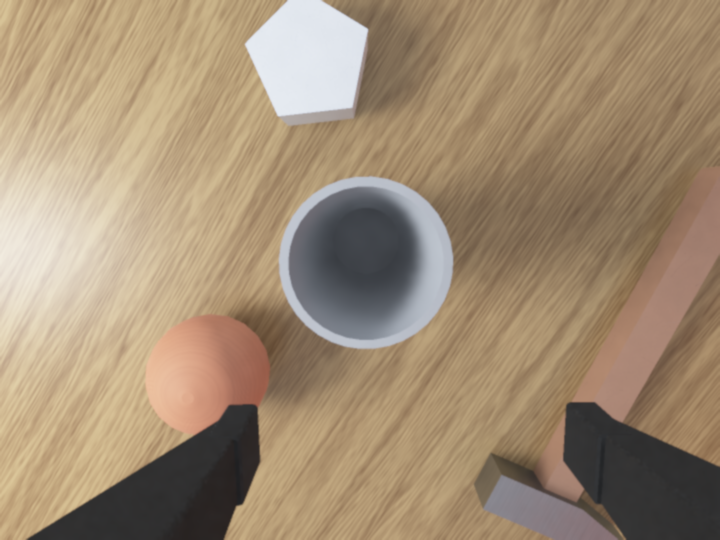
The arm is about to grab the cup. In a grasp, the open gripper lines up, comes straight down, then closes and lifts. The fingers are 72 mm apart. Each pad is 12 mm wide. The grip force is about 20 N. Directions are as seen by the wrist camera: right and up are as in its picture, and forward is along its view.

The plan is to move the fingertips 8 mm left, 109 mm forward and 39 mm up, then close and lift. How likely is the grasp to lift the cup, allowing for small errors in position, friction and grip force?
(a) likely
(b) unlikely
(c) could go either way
a
